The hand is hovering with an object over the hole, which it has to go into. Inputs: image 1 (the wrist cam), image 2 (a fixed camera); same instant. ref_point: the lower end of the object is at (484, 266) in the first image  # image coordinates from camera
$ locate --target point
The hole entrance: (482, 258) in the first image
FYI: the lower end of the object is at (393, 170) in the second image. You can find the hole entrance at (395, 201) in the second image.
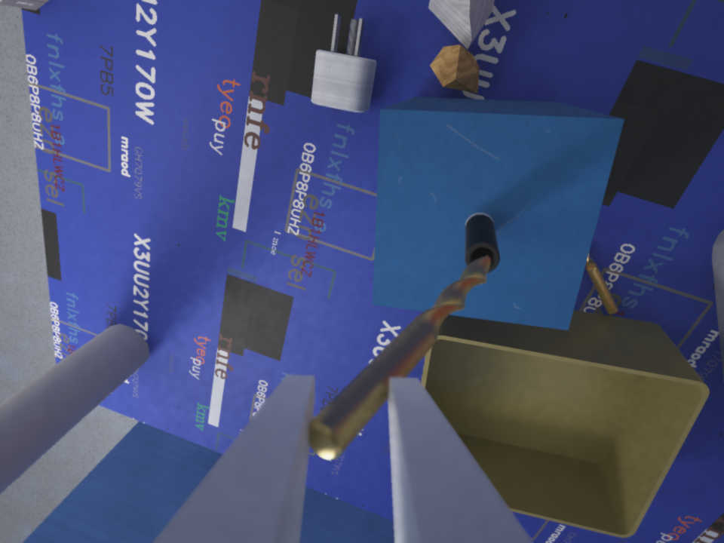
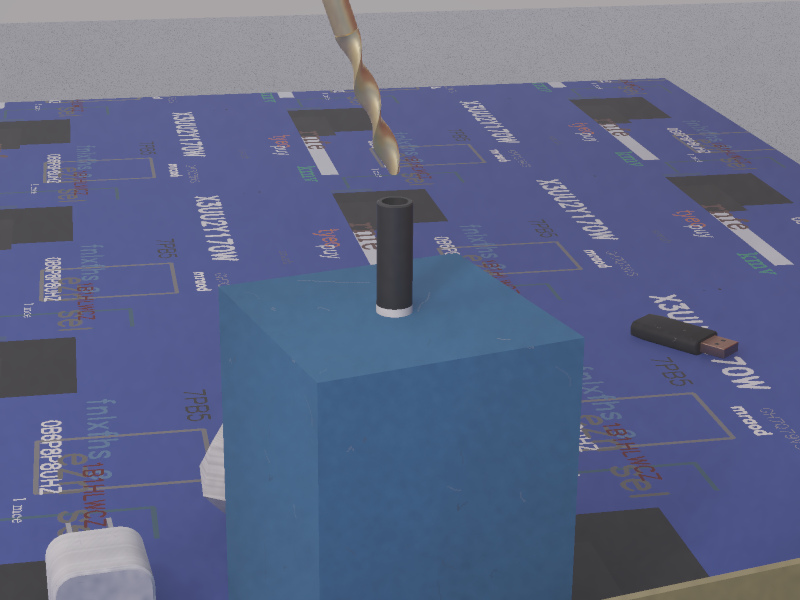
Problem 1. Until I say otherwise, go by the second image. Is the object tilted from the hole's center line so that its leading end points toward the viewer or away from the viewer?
Away

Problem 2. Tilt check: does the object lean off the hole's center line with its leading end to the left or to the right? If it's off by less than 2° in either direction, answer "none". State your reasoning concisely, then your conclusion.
Leading end at (393, 170)
30 mm back along its center line: (359, 69)
If it were straight, that would be at (394, 59)
The difference has a component of 35.0 px to the left
At about 3.84 px/mm, that's 35.0 / 3.84 = 9.1 mm
Its rear end leans asin(9.1 / 30) = 18° that way, so its leading end points to the right
=> Right

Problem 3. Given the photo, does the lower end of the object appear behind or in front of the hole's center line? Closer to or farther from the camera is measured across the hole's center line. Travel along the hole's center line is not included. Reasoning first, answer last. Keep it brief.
The second image: leading end at (393, 170), hole at (395, 201)
The first image: leading end at (484, 266), hole at (482, 258)
Let g be the gap along the axis, d the offset away from the second image's camera, and s the offset to the right in the second image
s ≈ -0.4 mm
In the second image it looks 8.2 mm out along the axis: 0.96 g + 0.29 d = 8.2
In the first image it looks 2.0 mm out along the axis: 0.38 g - 0.74 d + 0.55 s = 2.0
Solving: g = 8.2 mm, d = 1.2 mm
=> Behind
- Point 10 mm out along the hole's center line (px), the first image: (483, 272)
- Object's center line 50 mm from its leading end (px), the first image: (399, 358)
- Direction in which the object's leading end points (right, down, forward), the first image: [0.54, -0.35, 0.77]
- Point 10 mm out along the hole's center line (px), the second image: (395, 165)
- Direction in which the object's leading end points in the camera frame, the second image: [0.30, 0.83, 0.47]
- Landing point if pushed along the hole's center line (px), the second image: (393, 199)
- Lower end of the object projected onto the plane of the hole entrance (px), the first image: (483, 255)
